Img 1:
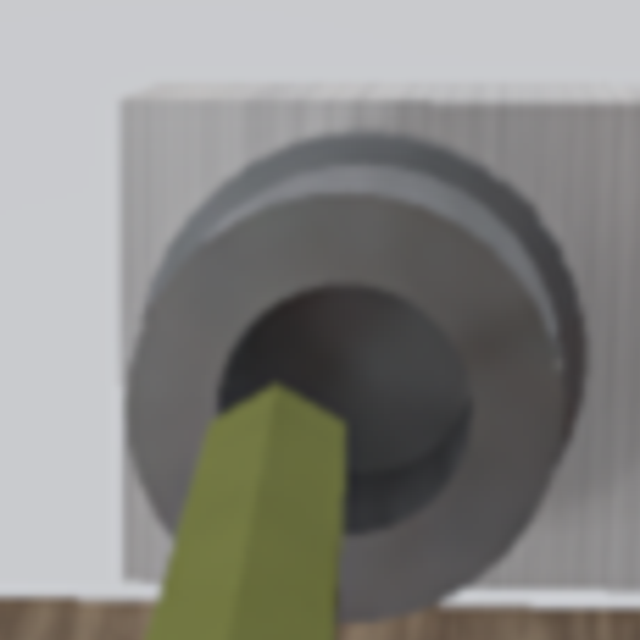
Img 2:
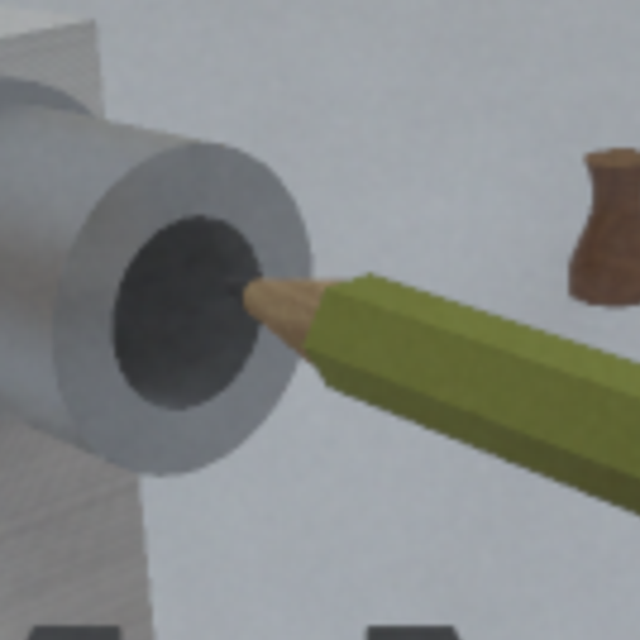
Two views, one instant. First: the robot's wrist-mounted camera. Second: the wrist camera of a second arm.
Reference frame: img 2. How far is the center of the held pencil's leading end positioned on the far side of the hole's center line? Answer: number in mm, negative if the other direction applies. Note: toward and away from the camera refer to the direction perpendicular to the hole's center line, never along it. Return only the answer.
-2
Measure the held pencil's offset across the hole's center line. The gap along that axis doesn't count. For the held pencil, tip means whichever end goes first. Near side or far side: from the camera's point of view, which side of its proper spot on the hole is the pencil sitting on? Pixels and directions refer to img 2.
Near side
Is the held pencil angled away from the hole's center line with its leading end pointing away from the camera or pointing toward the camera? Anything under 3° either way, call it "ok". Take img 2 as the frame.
ok
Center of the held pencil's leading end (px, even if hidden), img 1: [283, 422]
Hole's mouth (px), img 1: [343, 410]
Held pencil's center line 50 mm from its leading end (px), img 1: [254, 593]
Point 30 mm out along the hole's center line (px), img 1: [318, 486]
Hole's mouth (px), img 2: [190, 314]
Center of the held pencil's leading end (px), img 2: [228, 285]
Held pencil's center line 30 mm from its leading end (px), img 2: [517, 393]
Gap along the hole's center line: 5 mm
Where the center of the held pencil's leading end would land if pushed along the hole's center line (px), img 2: [187, 273]
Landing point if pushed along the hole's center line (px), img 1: [288, 411]
